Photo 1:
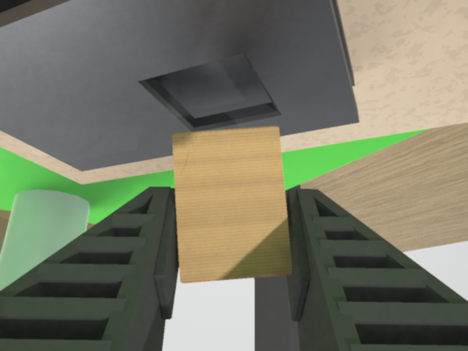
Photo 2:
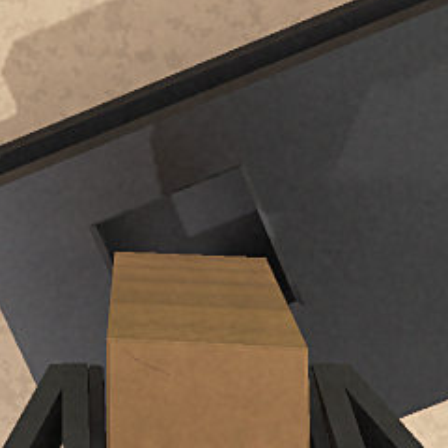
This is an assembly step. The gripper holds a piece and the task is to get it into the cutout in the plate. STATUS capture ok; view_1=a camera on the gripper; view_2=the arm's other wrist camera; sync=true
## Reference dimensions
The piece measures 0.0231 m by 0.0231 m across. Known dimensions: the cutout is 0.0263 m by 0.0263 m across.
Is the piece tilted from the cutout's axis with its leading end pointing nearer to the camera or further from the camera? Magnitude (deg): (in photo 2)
15° further
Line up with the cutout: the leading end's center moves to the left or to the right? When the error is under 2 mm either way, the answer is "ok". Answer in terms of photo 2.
right
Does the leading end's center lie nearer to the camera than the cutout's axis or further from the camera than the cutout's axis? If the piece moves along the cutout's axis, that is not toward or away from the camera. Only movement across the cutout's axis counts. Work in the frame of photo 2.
further
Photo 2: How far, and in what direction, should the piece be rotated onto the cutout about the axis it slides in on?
23 degrees counterclockwise
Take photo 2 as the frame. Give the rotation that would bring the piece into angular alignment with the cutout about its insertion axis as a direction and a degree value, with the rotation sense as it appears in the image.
anticlockwise 23 deg
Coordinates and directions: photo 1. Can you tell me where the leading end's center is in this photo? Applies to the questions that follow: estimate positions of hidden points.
(225, 141)
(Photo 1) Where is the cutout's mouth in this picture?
(214, 99)
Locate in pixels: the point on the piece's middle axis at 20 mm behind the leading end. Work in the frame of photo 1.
(231, 223)
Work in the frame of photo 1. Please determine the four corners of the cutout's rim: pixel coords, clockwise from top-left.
(143, 82), (242, 56), (277, 114), (194, 130)
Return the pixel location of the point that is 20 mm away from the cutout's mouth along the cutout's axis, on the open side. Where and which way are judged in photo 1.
(211, 169)
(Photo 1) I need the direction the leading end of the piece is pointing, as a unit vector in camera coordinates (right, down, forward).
[-0.08, -0.99, 0.14]
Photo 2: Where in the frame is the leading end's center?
(189, 333)
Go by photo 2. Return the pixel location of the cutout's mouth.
(197, 267)
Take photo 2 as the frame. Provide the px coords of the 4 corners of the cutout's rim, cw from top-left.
(95, 228), (240, 170), (298, 304), (155, 361)
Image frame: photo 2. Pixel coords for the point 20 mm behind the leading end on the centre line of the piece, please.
(199, 400)
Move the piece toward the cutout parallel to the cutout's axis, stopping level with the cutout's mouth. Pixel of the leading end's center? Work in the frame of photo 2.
(177, 279)
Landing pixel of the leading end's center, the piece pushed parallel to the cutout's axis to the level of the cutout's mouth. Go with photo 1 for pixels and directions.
(227, 94)
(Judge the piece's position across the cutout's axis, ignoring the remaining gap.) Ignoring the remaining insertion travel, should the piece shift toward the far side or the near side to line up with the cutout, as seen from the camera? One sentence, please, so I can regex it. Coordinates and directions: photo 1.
It should shift toward the far side.
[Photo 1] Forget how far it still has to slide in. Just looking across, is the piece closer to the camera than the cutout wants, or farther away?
closer
